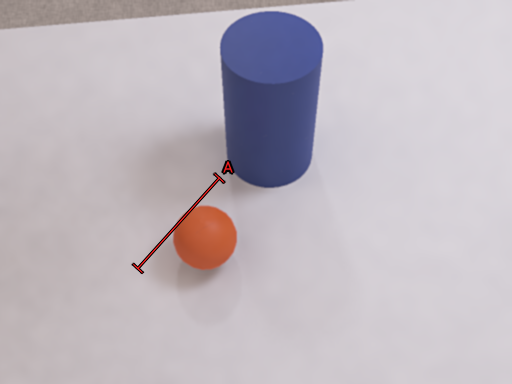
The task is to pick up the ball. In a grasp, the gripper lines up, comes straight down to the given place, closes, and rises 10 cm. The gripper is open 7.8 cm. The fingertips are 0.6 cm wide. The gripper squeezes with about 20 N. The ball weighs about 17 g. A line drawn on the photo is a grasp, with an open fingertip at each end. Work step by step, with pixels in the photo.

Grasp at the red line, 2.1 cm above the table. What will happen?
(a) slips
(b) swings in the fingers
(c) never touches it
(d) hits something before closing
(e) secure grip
Open fingertips: (137, 268) and (219, 178)
Way in: a finger hits the cylinder at (239, 75).
Answer: d
